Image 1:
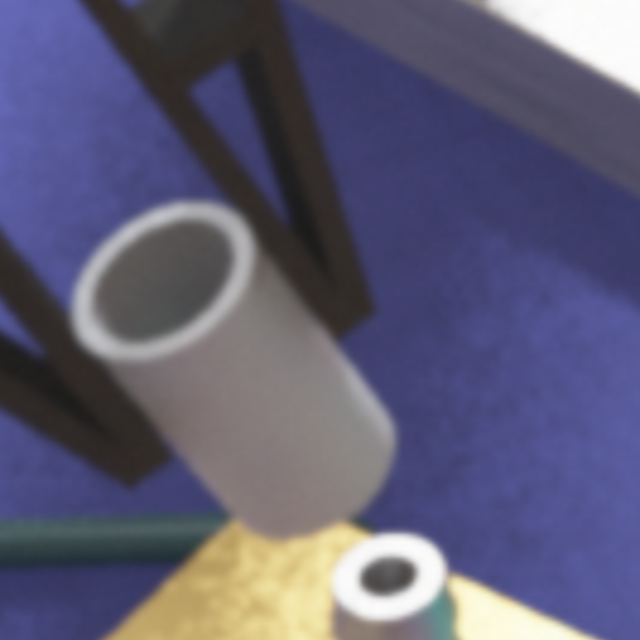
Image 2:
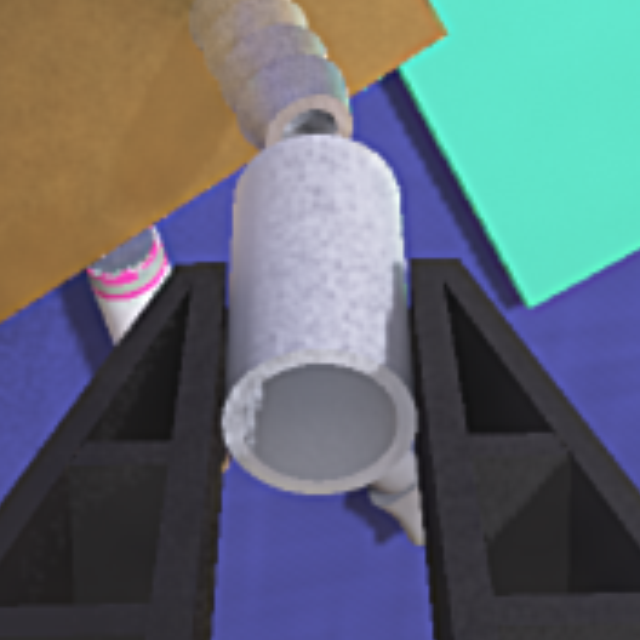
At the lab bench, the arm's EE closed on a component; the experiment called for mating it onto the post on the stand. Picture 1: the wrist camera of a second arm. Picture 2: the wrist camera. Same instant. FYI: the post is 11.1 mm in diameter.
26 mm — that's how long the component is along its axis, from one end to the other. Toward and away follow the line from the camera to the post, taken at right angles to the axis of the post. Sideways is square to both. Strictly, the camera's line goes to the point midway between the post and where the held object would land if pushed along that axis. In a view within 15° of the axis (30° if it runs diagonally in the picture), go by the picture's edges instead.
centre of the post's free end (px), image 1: (388, 576)
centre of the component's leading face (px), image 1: (313, 467)
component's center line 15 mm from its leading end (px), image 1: (228, 361)
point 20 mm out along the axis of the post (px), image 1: (358, 403)
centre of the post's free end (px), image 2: (309, 134)
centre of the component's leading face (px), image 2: (316, 199)
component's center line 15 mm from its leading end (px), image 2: (318, 322)
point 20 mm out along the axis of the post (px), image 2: (388, 271)
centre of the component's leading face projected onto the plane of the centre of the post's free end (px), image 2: (271, 117)
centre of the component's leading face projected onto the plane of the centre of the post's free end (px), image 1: (333, 573)

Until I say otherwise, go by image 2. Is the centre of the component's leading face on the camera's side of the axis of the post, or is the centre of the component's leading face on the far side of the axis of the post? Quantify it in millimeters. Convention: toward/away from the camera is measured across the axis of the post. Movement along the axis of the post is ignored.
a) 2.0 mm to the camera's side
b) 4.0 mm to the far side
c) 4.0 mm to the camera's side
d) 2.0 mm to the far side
c

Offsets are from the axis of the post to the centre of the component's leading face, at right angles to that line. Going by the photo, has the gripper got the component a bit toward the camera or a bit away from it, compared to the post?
A bit toward the camera, 4.0 mm.

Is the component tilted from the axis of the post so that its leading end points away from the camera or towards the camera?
away

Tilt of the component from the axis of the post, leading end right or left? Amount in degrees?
17° right
